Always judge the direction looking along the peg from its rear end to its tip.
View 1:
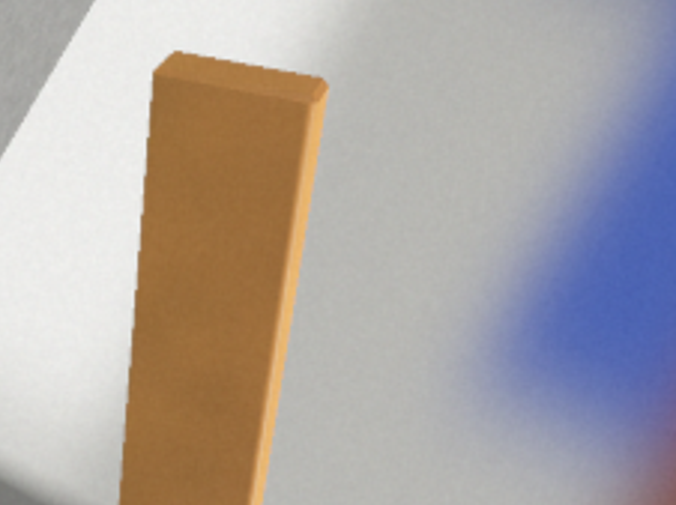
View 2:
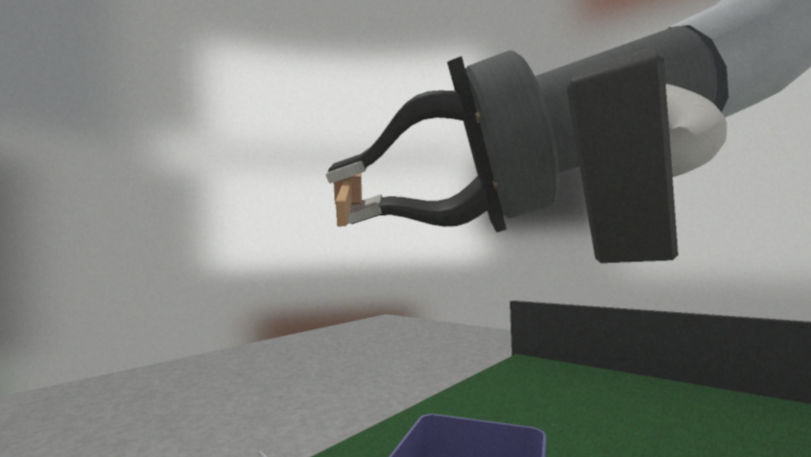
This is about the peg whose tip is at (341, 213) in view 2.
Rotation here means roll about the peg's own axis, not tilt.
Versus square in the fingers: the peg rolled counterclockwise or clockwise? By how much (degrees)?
counterclockwise, 19°

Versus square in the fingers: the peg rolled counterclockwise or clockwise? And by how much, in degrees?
counterclockwise, 19°

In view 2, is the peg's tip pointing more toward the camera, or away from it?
toward
